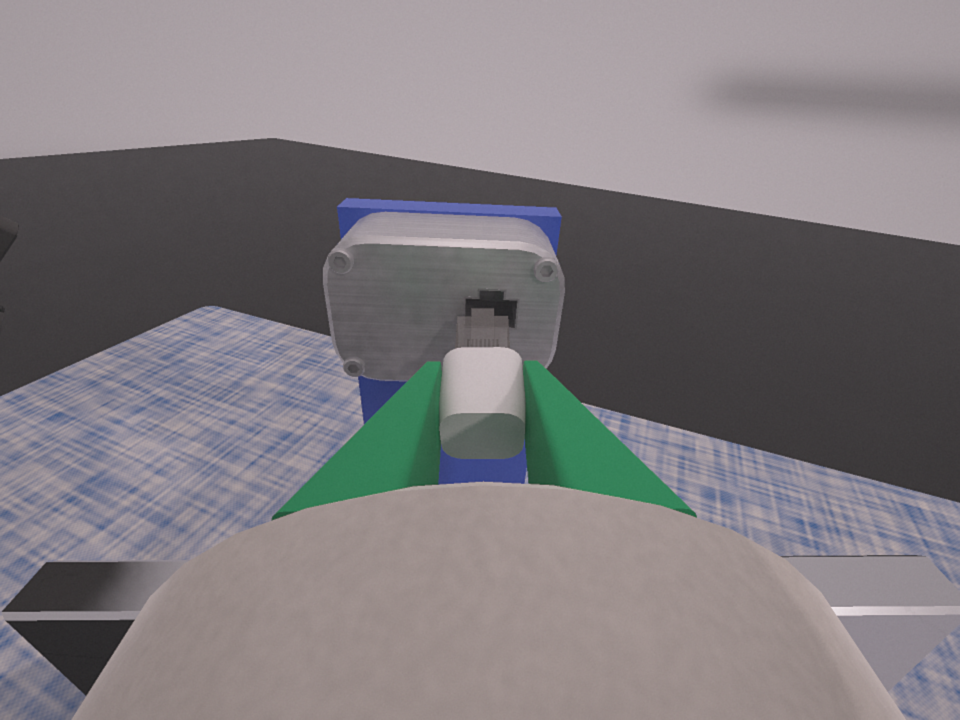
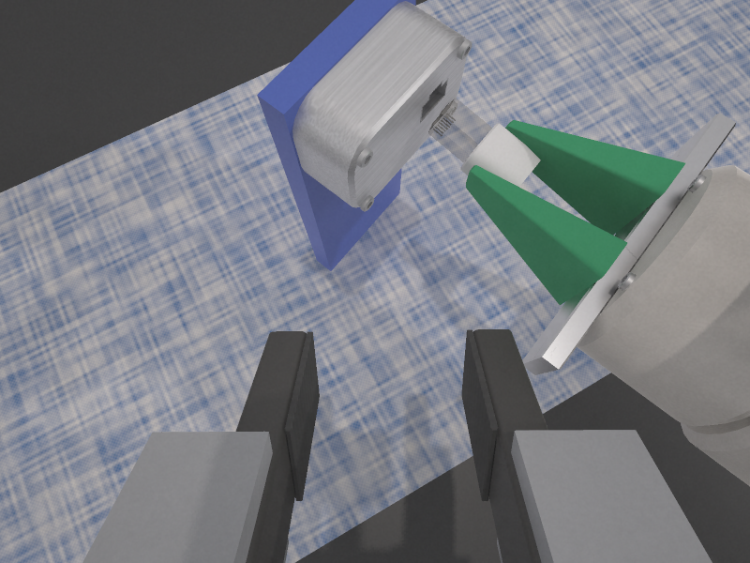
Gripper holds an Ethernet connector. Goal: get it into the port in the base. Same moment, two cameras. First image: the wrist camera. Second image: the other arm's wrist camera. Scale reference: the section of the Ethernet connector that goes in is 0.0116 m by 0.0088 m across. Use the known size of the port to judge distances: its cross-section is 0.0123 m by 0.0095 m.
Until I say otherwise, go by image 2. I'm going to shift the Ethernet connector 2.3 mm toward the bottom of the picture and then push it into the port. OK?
No. That move goes the wrong way. Tilt the Ethernet connector's tail end 5° toward the top of the picture and 8° nearer to the camera, pivoting on its tip. Turn it 3° clockwise, as seen from its tail end. Shift the Ethernet connector 2.3 mm toward the top of the picture. Then push it straight in.
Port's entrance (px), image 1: [490, 313]
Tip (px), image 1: [482, 326]
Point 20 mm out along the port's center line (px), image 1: [492, 357]
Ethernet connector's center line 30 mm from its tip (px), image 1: [482, 427]
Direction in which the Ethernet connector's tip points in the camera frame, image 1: [0.01, -0.67, 0.74]
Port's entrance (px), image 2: [433, 101]
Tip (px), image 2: [441, 115]
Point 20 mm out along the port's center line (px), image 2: [486, 136]
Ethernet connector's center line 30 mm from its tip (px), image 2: [515, 176]
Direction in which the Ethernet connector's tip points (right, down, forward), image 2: [-0.77, -0.64, 0.02]
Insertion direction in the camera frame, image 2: [-0.78, -0.60, 0.19]
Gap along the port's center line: 4.4 mm
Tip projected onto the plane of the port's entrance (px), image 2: [429, 107]
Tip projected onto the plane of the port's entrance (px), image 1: [482, 318]

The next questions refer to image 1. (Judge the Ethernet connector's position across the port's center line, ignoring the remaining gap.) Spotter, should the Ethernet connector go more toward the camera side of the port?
Yes

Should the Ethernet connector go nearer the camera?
Yes

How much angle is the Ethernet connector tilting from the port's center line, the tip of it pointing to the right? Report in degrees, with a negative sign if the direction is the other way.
1
